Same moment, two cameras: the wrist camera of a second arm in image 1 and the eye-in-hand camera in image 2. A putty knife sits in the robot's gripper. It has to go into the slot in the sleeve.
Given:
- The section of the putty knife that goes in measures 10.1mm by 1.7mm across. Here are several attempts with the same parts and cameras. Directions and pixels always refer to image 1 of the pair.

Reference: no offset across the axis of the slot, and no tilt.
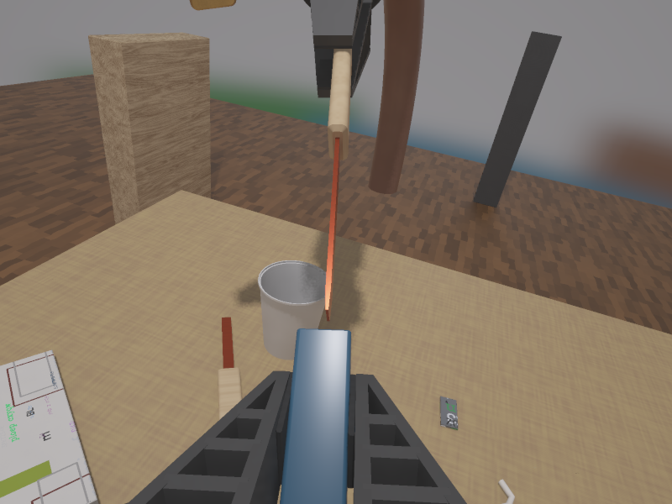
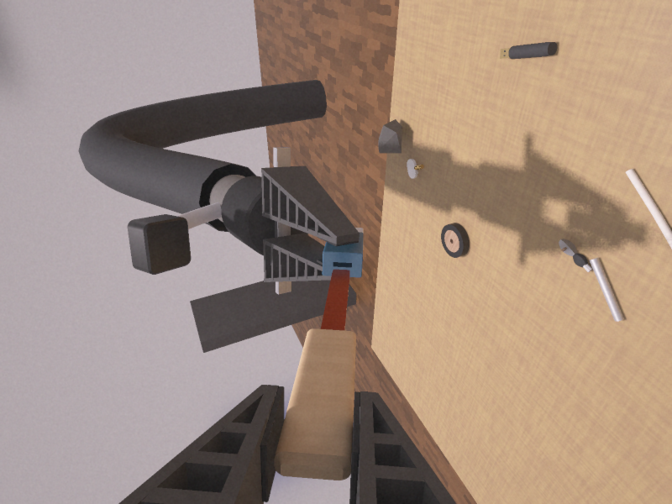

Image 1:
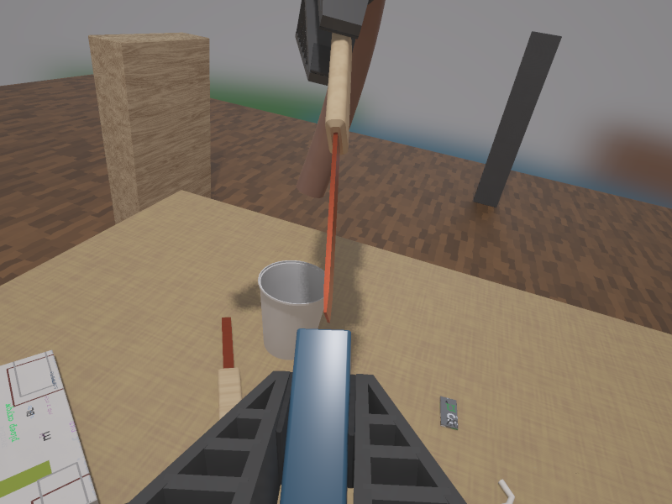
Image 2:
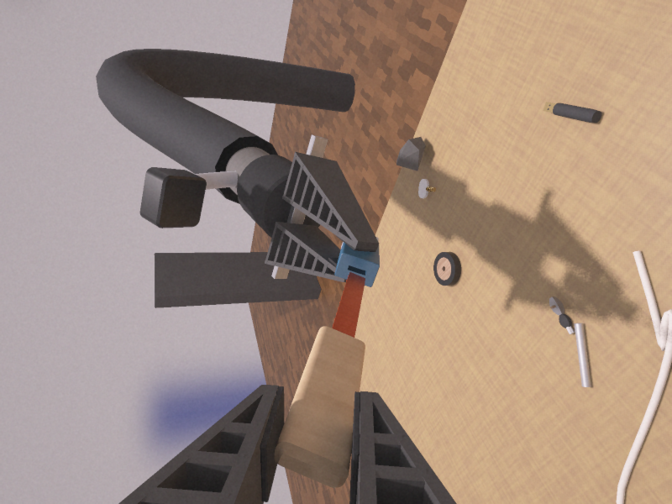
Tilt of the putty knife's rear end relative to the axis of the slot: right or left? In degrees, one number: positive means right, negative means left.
0

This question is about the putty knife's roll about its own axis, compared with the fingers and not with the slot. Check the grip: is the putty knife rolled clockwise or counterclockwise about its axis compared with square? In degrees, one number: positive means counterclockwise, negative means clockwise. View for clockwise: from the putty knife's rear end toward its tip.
-19

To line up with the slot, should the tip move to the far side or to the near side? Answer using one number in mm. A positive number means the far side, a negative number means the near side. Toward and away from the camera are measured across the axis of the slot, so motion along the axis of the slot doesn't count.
-0.5
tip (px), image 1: (326, 317)
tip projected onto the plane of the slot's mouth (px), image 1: (325, 343)
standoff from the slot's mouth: 8.4 mm

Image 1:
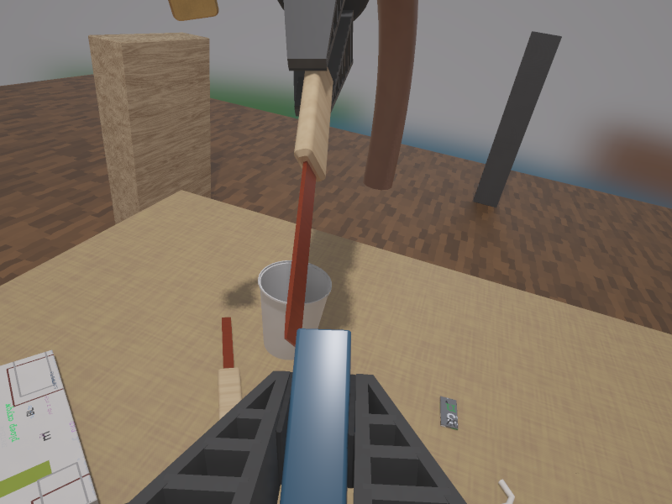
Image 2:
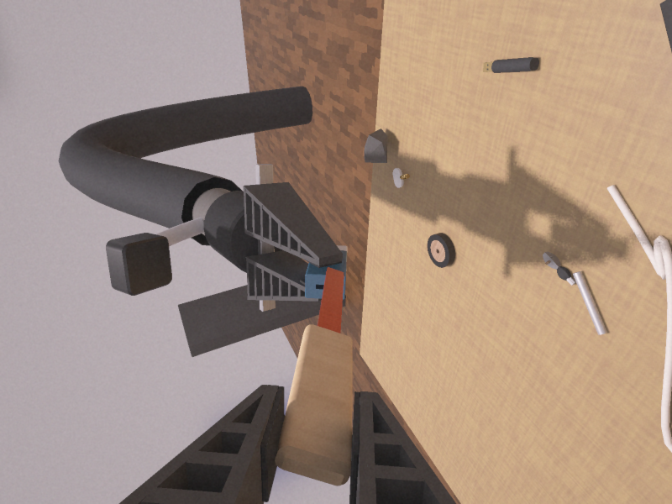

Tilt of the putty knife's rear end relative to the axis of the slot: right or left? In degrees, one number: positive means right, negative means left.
0

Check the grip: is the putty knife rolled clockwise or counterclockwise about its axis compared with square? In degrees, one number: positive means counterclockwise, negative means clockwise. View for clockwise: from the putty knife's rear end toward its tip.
-17

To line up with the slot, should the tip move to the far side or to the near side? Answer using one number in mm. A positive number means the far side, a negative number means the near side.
-7.0
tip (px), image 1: (291, 343)
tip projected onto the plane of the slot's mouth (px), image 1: (291, 347)
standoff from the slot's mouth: 1.3 mm

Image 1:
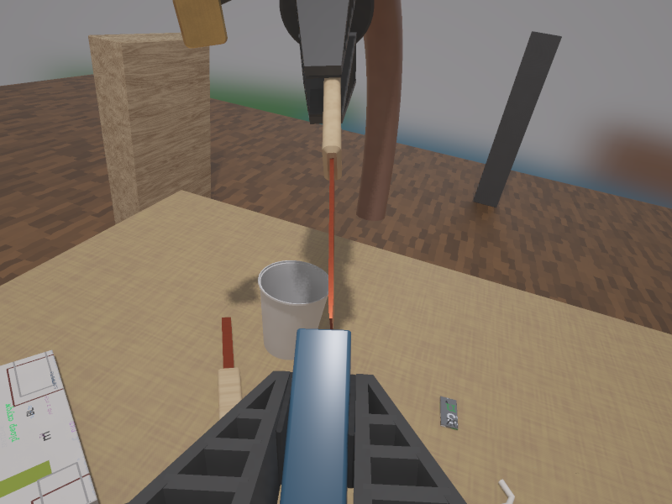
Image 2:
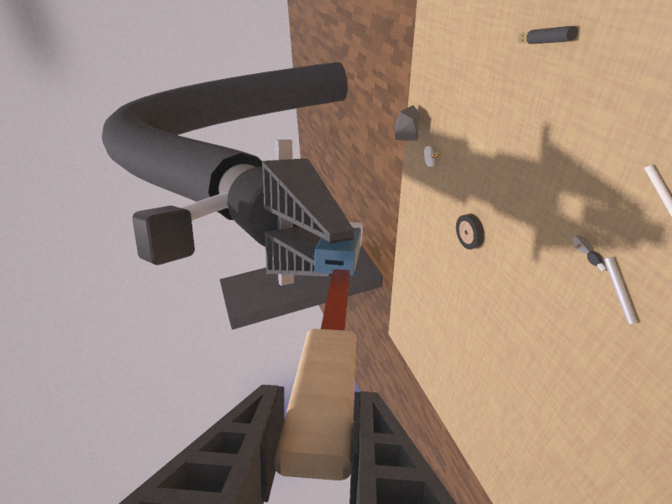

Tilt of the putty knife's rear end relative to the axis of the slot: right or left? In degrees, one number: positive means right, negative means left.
-3

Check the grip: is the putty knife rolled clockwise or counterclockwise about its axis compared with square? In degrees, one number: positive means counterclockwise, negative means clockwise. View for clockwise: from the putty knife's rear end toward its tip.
0

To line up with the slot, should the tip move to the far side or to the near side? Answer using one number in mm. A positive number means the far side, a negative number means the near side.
-5.3
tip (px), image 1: (331, 325)
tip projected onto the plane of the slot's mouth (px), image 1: (329, 348)
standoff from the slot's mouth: 8.0 mm
